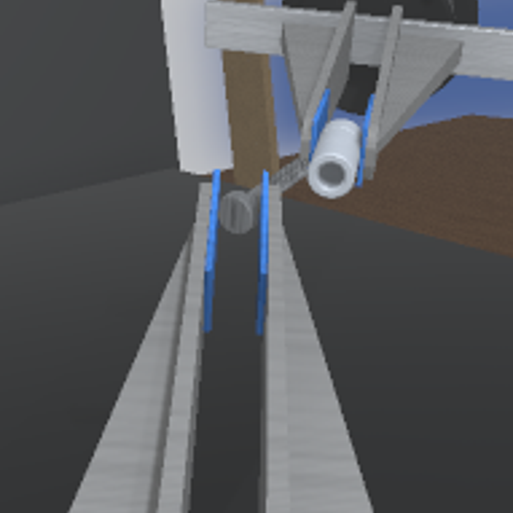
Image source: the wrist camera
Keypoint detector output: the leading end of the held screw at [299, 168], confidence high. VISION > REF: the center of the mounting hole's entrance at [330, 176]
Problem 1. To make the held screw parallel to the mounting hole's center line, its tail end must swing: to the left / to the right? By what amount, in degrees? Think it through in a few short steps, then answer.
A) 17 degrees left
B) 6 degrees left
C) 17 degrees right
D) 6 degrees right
Leading end at [299, 168]
20 mm back along its center line: [252, 202]
If it were straight, that would be at [285, 204]
The difference has a component of 32.7 px to the left
At about 5.49 px/mm, that's 32.7 / 5.49 = 6.0 mm
Its tail end leans asin(6.0 / 20) = 17° that way, so its leading end points to the right
Answer: C

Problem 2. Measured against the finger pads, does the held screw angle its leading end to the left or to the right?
right

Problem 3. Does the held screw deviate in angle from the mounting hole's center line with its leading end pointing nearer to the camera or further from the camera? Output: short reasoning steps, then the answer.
Leading end at [299, 168]
20 mm back along its center line: [252, 202]
If it were straight, that would be at [285, 204]
The difference has a component of 11.1 px further from the camera
At about 5.03 px/mm, that's 11.1 / 5.03 = 2.2 mm
Its tail end leans asin(2.2 / 20) = 6° that way, so its leading end points nearer to the camera
Answer: nearer
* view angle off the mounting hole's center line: 21 degrees
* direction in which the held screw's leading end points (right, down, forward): [0.51, -0.31, 0.80]
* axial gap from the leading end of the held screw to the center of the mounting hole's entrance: 4.3 mm
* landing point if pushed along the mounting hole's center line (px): [302, 161]
